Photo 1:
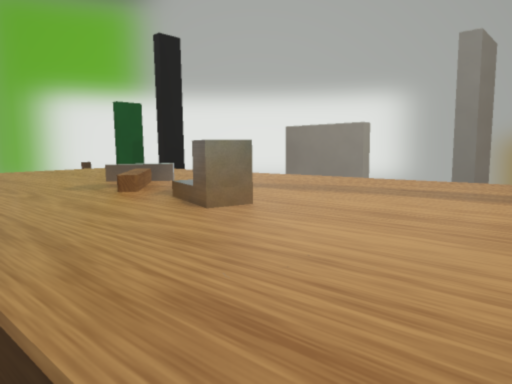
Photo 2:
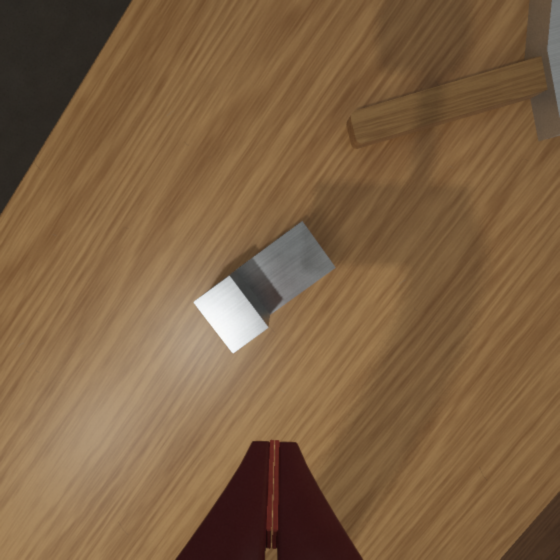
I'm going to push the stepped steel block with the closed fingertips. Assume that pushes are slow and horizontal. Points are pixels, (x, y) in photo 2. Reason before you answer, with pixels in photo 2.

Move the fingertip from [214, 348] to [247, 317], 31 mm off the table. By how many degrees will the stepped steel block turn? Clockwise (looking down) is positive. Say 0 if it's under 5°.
Center of mass: [255, 291]
Looking along the push, its line passes 10 mm right of the center of mass.
Pushing on the right turns it counterclockwise.
Answer: -17
